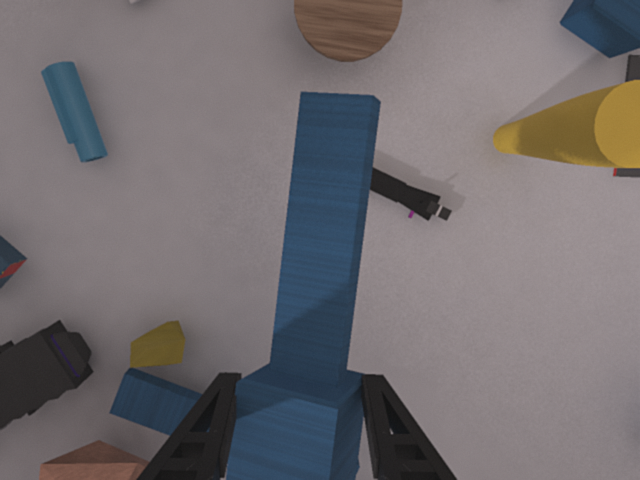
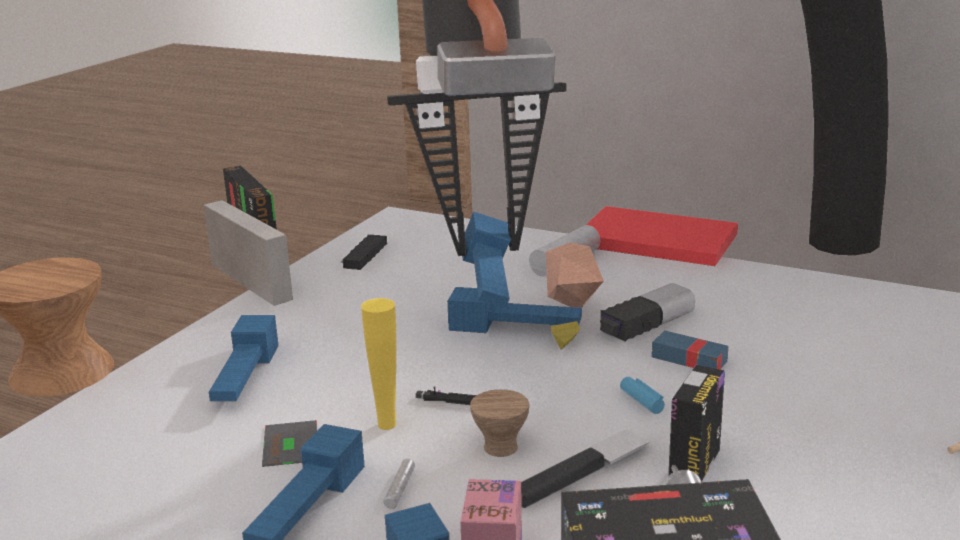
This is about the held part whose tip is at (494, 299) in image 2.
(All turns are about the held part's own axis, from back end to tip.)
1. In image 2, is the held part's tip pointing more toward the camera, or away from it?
Toward

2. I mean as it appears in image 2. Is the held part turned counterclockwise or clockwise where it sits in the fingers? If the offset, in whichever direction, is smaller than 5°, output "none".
Clockwise

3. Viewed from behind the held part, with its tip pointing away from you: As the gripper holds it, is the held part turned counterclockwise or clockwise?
Counterclockwise
